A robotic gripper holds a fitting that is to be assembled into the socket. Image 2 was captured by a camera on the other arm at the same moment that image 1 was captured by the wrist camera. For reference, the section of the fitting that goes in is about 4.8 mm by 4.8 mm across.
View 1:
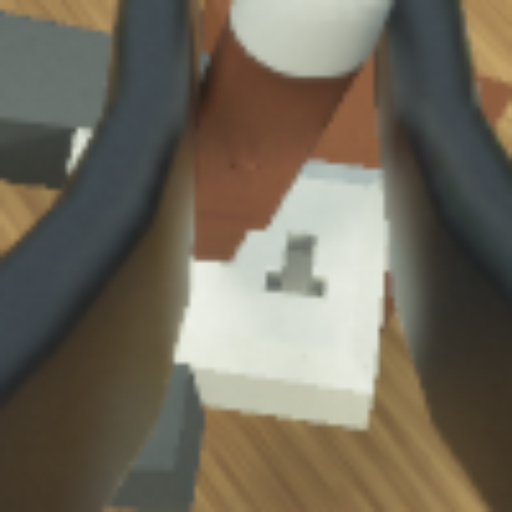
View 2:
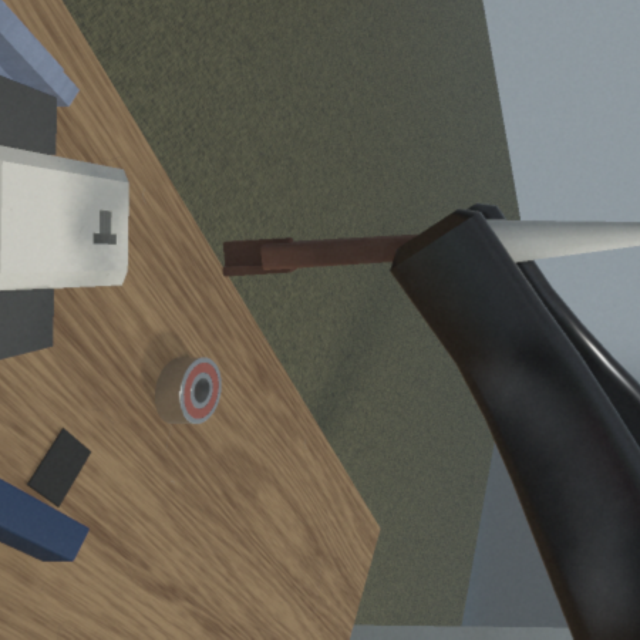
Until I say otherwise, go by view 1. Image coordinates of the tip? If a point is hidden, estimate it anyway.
[200, 229]
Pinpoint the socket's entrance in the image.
[298, 263]
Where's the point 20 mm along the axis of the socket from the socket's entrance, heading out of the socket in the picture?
[302, 186]
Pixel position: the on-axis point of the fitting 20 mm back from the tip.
[253, 124]
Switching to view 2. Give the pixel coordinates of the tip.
[226, 258]
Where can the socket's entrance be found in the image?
[105, 227]
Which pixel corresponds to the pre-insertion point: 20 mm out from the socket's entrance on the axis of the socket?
[243, 228]
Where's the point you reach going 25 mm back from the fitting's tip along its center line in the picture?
[411, 247]
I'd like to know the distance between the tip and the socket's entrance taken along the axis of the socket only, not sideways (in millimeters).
21.2
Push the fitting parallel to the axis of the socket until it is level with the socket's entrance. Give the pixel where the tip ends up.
[70, 257]
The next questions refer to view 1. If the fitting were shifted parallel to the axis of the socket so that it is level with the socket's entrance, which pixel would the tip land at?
[206, 306]
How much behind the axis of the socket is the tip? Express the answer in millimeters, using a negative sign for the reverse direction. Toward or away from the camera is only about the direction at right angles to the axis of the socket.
-3.5
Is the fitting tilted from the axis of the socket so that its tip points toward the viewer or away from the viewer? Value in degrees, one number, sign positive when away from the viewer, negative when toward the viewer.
-2.7
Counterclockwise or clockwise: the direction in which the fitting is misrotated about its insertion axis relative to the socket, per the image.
counterclockwise
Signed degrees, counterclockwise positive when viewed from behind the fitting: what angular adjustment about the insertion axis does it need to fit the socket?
-6.0
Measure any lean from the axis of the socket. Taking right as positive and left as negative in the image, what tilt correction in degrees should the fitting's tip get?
11.3°
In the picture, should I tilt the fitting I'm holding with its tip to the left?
No
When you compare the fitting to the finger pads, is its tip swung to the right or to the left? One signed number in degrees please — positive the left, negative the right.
+11.3
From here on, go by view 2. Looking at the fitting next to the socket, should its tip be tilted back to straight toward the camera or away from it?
Its tip should be tilted back away from the camera.
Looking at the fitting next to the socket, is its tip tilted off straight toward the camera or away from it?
Its tip is tilted off toward the camera.
